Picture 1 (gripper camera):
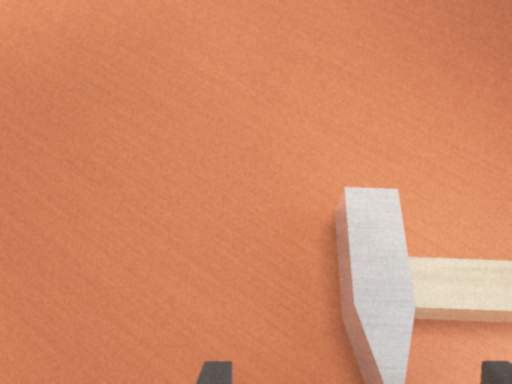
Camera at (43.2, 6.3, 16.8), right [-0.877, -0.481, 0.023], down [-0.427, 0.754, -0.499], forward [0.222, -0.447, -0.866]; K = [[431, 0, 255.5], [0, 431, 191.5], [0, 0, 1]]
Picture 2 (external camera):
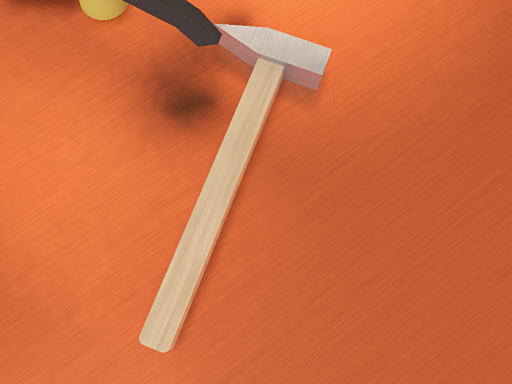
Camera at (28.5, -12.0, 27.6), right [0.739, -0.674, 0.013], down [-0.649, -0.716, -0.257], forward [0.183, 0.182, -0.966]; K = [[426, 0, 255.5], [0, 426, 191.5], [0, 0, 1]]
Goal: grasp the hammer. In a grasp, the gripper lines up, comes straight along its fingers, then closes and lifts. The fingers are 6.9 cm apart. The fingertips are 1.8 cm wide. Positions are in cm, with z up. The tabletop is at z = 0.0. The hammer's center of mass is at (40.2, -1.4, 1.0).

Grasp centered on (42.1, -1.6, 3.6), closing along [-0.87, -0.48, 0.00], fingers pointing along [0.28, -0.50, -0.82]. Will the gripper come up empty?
Yes
